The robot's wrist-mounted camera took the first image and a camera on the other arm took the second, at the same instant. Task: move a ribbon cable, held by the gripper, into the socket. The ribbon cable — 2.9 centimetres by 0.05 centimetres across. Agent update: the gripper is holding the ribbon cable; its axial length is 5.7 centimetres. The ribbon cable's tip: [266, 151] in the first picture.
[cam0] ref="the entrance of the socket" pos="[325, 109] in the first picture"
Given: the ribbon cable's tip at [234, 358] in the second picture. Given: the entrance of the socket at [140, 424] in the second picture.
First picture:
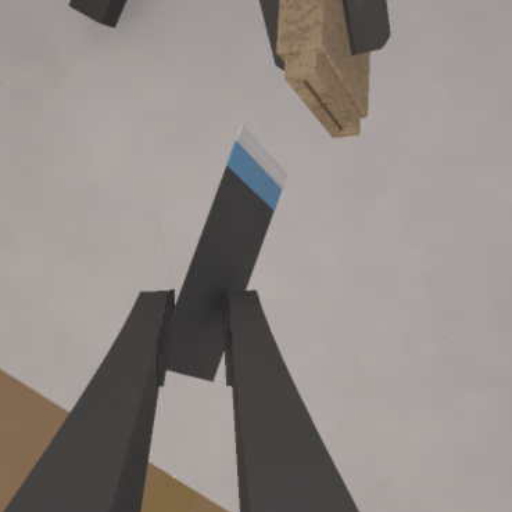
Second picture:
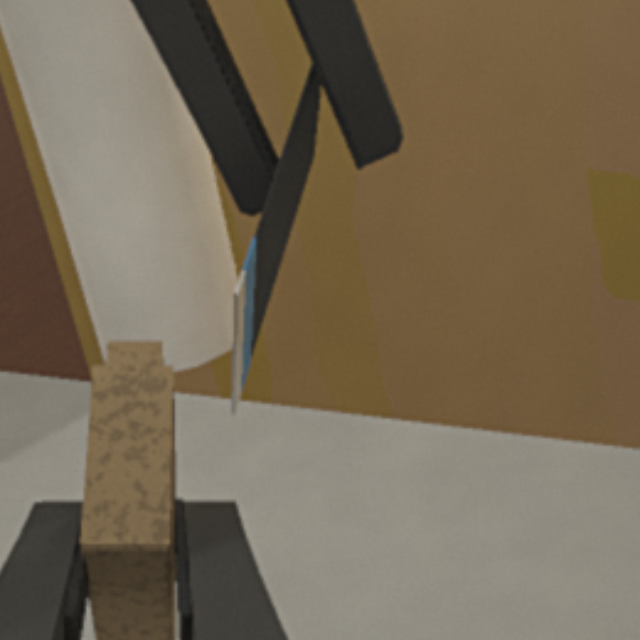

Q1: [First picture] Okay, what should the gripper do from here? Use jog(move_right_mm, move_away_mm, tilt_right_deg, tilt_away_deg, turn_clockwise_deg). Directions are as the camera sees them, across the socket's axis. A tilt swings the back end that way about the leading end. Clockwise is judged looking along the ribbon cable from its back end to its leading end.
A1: jog(13.3, -2.4, 16, -1, 0)
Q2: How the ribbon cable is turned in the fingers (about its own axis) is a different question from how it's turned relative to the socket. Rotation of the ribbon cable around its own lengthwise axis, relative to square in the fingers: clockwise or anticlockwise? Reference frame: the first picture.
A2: anticlockwise
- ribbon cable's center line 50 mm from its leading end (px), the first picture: [195, 348]
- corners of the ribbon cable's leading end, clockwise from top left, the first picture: [242, 125], [244, 125], [286, 174], [284, 173]
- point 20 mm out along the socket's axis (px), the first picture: [321, 191]
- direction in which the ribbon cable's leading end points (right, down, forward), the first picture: [0.34, -0.94, 0.08]
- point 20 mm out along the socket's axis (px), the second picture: [144, 318]
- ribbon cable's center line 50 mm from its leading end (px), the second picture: [311, 117]
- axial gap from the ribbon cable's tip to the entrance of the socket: 10 mm
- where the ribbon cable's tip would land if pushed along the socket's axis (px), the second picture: [235, 413]
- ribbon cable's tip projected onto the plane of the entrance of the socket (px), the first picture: [268, 112]
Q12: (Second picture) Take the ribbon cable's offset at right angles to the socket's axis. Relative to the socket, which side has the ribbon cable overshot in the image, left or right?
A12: Right
